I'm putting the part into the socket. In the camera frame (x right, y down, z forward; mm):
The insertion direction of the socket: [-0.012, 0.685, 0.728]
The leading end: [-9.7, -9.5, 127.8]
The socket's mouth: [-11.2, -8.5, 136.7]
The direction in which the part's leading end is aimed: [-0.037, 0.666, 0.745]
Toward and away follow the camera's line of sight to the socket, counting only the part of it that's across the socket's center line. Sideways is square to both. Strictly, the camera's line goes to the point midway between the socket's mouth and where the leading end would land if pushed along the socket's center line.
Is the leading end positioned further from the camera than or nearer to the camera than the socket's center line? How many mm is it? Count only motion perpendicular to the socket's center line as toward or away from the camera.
Nearer, 5.4 mm

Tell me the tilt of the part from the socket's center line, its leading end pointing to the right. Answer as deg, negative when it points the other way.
-1

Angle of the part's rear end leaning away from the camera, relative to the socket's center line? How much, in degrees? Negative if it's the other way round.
-2

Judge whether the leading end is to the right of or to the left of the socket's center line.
Right
